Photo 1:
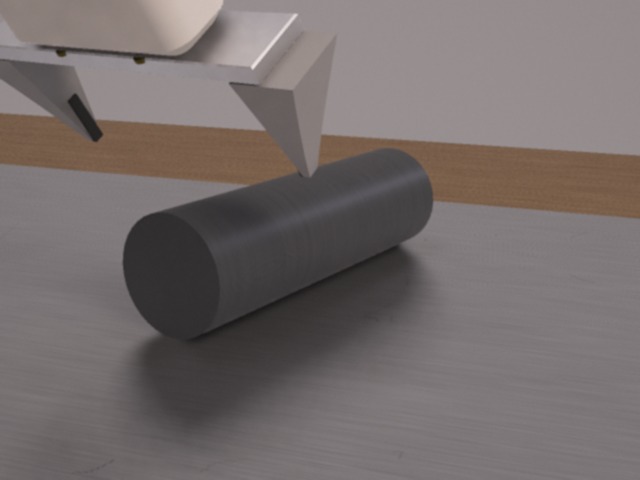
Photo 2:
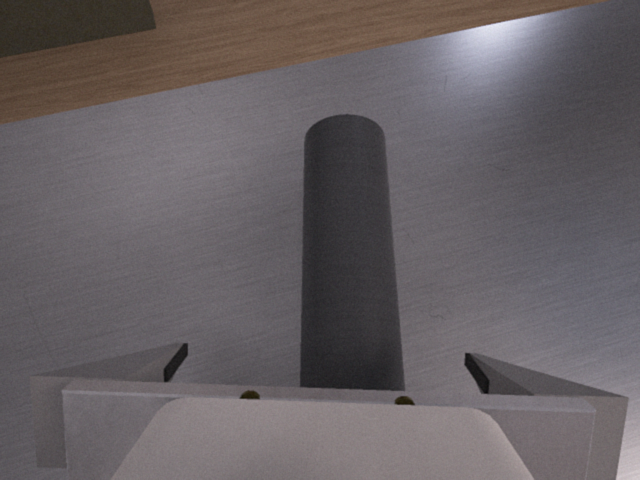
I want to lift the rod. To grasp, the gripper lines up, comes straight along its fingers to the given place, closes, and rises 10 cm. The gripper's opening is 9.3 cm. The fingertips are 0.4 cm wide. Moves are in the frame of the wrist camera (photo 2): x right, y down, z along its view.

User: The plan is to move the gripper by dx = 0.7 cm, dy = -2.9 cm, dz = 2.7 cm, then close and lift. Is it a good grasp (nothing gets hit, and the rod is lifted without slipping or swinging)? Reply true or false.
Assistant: false

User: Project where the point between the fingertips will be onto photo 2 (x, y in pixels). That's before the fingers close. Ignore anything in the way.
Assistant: (342, 263)

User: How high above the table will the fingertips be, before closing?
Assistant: 4.3 cm

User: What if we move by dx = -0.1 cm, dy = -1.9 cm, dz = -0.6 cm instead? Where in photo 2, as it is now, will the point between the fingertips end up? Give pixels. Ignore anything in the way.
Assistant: (324, 300)

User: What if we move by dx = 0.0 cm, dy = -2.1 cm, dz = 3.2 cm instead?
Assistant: (324, 283)
